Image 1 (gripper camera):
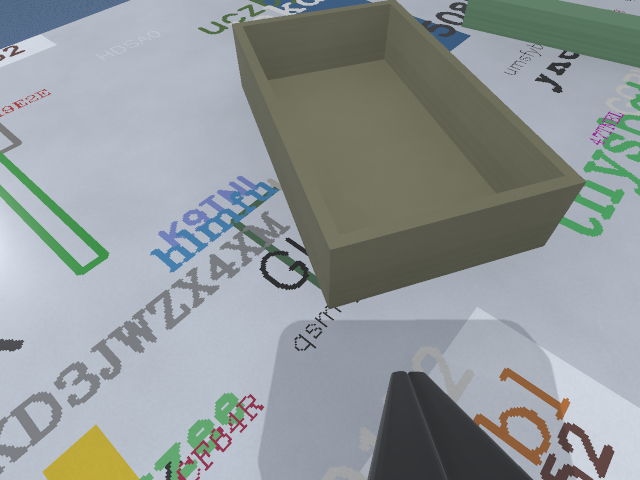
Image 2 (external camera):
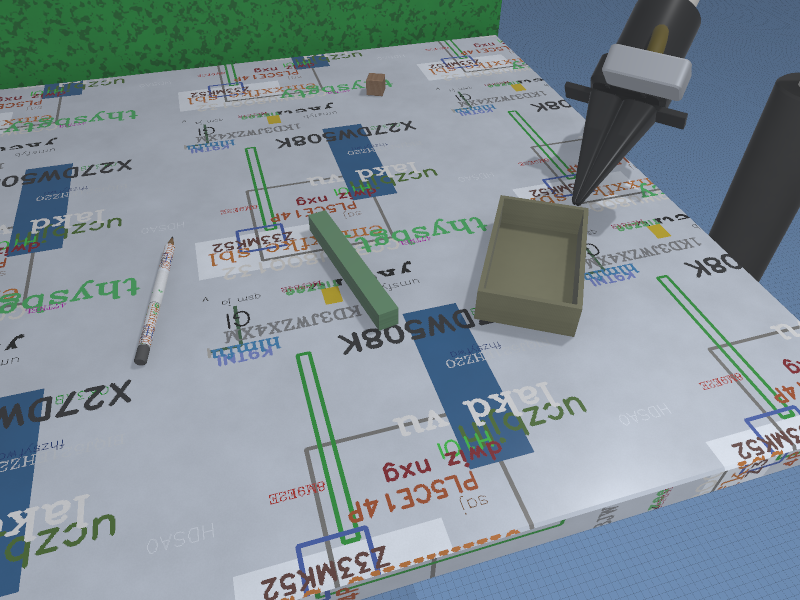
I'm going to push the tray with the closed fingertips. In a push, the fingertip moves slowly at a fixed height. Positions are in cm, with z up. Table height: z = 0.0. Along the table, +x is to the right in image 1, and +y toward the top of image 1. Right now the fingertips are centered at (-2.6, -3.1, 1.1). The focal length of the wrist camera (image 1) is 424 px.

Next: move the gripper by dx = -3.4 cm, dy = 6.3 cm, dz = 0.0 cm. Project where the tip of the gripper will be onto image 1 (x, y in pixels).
(281, 197)

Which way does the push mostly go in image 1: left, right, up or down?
up

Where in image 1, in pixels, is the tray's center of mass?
(367, 131)

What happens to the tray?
It slides, and turns clockwise by about 20° (seen from above).
